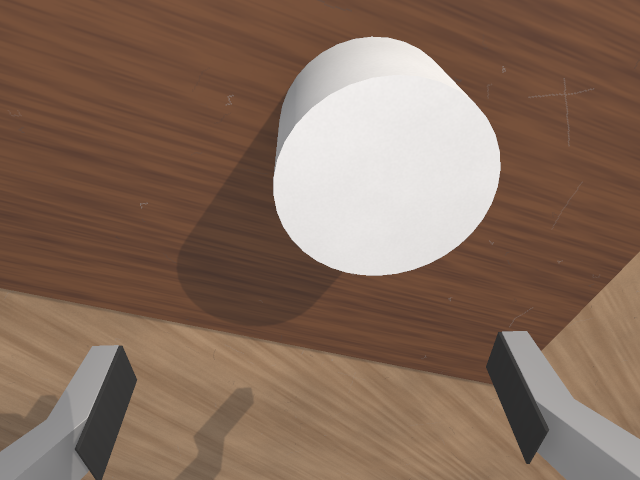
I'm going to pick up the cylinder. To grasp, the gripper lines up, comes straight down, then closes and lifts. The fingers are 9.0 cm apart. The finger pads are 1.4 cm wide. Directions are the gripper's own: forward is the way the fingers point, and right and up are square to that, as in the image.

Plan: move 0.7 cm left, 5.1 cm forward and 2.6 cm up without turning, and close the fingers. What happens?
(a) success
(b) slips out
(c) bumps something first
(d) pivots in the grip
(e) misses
c

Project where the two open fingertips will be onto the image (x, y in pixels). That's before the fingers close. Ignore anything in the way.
(137, 173) and (429, 165)

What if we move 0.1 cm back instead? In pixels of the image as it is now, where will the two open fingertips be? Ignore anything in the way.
(129, 365) and (492, 352)

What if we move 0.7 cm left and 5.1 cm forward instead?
(156, 240) and (418, 232)

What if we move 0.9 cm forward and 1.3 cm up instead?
(128, 300) and (490, 288)

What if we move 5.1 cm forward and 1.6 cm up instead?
(167, 200) and (446, 193)

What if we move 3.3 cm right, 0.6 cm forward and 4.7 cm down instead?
(278, 435) and (550, 424)

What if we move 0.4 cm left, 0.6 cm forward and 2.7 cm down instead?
(146, 404) and (449, 393)

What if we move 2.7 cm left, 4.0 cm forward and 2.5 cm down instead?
(107, 317) and (360, 309)
